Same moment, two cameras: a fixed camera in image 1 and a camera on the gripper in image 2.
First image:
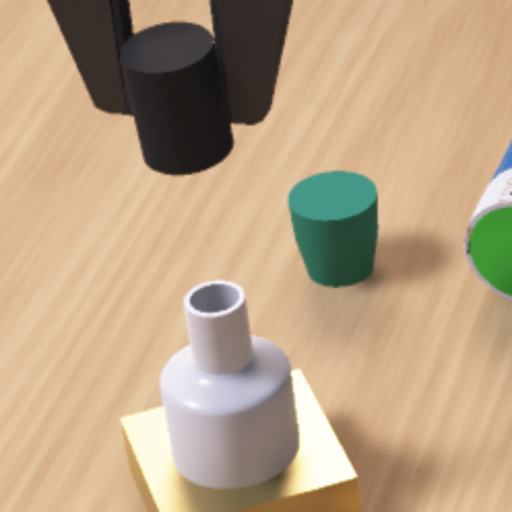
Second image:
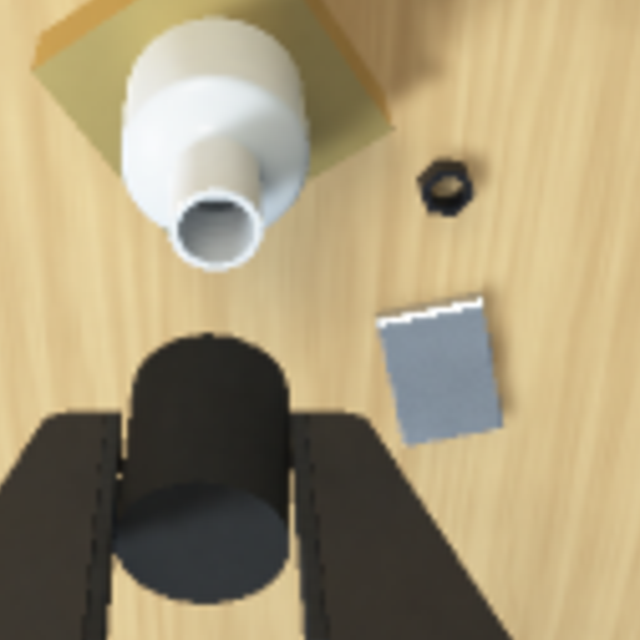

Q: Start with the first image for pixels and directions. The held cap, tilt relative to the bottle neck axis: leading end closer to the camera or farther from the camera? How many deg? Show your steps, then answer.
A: Leading end at (188, 149)
20 mm back along its center line: (172, 74)
If it were straight, that would be at (177, 72)
The difference has a component of 1.3 px closer to the camera
At about 2.31 px/mm, that's 1.3 / 2.31 = 0.6 mm
Its rear end leans asin(0.6 / 20) = 2° that way, so its leading end points farther from the camera
So: 2° farther
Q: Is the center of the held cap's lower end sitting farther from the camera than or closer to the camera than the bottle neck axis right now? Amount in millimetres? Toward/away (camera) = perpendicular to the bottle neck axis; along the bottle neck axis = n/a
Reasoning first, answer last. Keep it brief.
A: The first image: leading end at (188, 149), bottle neck at (214, 298)
The second image: leading end at (210, 394), bottle neck at (216, 231)
Let g be the gap along the axis, d the offset away from the first image's camera, and s the offset to the right in the first image
s ≈ -0.9 mm
In the first image it looks 33.4 mm out along the axis: 0.82 g + 0.58 d = 33.4
In the second image it looks 20.9 mm out along the axis: 0.51 g - 0.79 d - 0.34 s = 20.9
Solving: g = 40.6 mm, d = 0.2 mm
So: 0.2 mm farther
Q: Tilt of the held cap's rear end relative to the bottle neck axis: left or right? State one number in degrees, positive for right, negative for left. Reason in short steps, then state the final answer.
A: Leading end at (188, 149)
20 mm back along its center line: (172, 74)
If it were straight, that would be at (177, 72)
The difference has a component of 5.3 px left
At about 4.66 px/mm, that's 5.3 / 4.66 = 1.1 mm
Its rear end leans asin(1.1 / 20) = 3° that way, so its leading end points right
So: -3
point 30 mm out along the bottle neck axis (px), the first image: (198, 189)
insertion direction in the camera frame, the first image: [0.05, 0.84, 0.54]
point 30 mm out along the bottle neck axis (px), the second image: (217, 346)
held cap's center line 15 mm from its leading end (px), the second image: (206, 473)
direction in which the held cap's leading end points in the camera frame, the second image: [0.04, -0.66, 0.75]
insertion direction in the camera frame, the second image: [0.00, -0.62, 0.79]
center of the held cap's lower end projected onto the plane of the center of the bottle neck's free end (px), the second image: (209, 231)
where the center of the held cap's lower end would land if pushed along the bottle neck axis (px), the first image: (210, 297)
